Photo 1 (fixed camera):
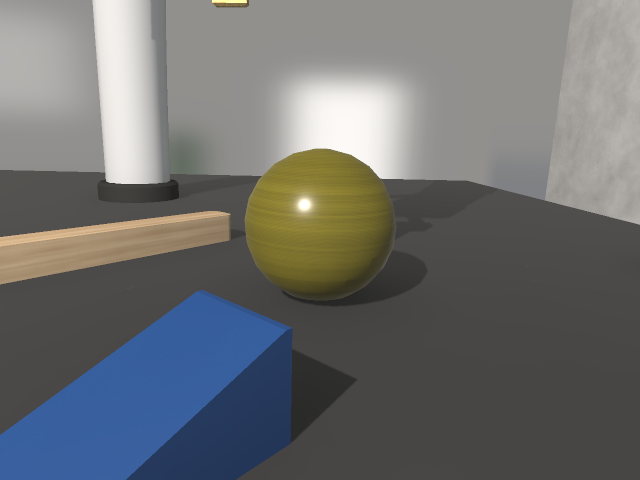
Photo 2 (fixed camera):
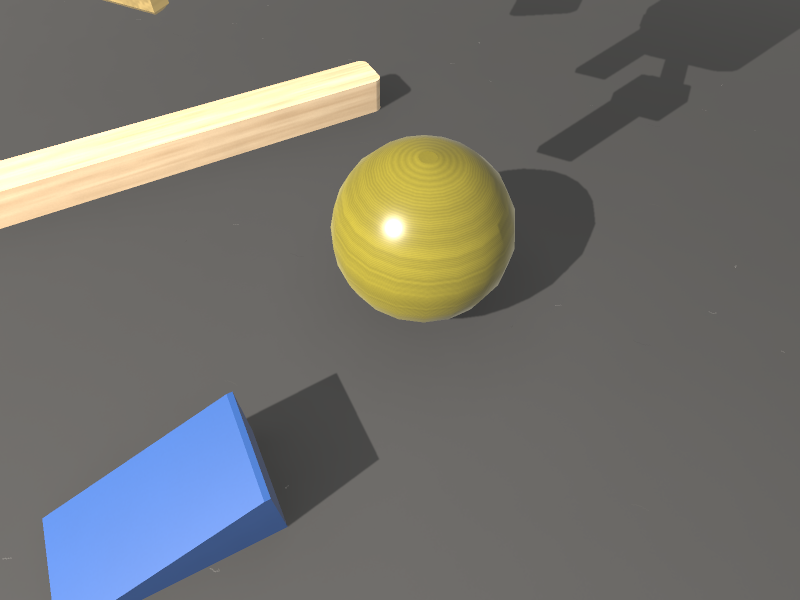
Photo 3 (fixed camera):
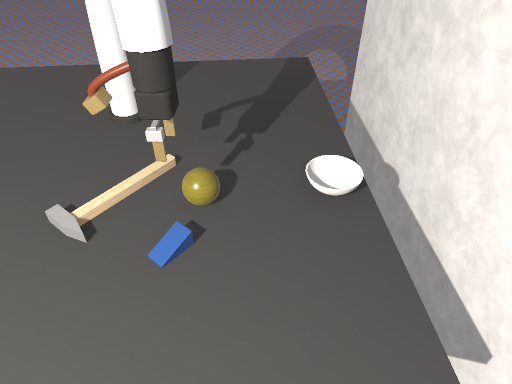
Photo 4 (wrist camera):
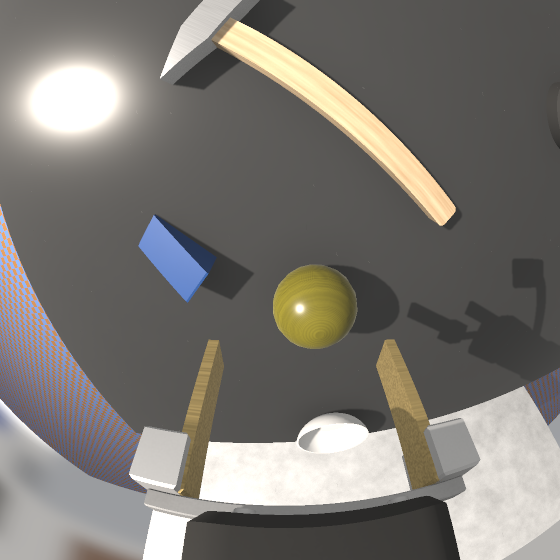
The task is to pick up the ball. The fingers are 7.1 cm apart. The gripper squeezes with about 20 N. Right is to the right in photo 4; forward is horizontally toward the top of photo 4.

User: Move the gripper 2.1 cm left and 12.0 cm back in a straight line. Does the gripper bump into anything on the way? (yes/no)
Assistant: no
